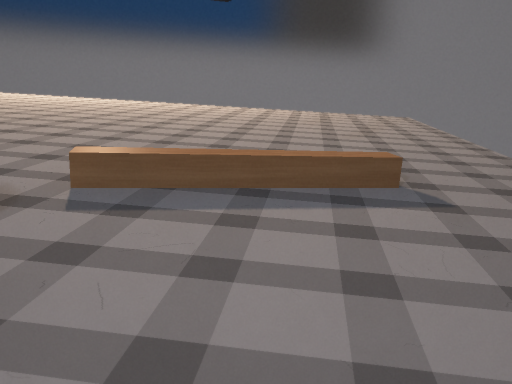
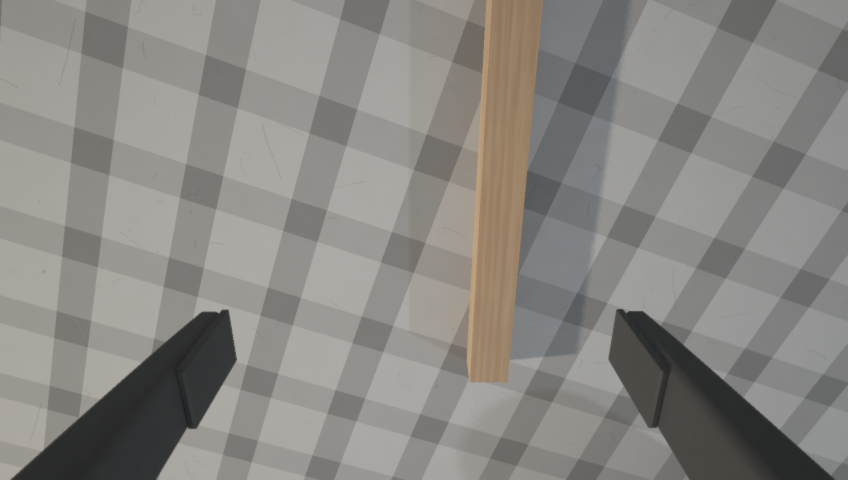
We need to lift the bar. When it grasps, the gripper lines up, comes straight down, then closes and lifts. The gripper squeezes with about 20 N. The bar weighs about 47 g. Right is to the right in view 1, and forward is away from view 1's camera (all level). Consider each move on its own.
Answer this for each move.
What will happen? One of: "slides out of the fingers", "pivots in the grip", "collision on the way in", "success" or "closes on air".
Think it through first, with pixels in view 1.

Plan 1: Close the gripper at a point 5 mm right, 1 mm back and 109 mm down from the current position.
Open fingertips: (222, 147) and (249, 178)
Their height above the table: 8 mm
Way in: clear.
The fingers overlap it by 12 mm from their tips.
Width at the pads: 19 mm
Once gripped, the pads press on it head-on.
Weight: about 47 g
Center of mass: (245, 168), 1 mm horizontally from the middle of where it's gripped
The pads can hold that.
Answer: success

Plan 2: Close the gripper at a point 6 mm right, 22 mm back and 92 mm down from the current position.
Open fingertips: (222, 129) and (252, 155)
Their height above the table: 25 mm
Way in: clear.
Between the pads: nothing. They close 5 mm short of it.
Answer: closes on air
